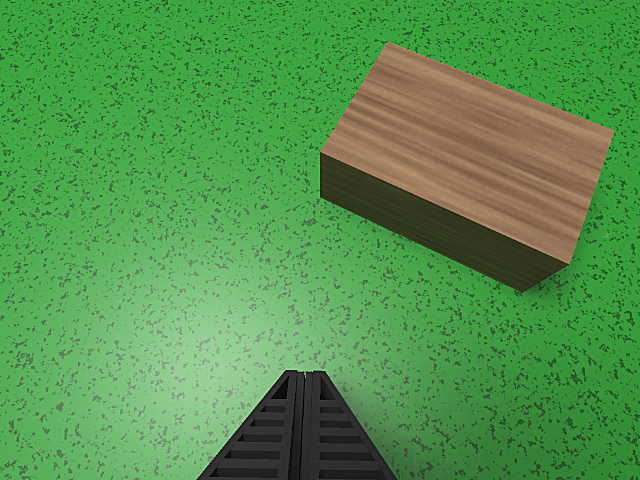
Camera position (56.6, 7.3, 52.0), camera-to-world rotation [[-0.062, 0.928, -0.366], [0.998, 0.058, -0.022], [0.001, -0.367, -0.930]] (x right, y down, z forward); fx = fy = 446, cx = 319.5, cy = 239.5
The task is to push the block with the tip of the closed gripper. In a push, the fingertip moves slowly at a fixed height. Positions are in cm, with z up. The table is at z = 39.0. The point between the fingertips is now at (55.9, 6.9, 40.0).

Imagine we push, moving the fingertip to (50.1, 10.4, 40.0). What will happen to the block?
It slides along with almost no turn.

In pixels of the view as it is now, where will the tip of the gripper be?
(435, 193)

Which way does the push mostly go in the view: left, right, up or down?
up

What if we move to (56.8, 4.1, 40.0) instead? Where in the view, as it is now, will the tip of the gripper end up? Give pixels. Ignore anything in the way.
(189, 417)

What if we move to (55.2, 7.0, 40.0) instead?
(312, 360)
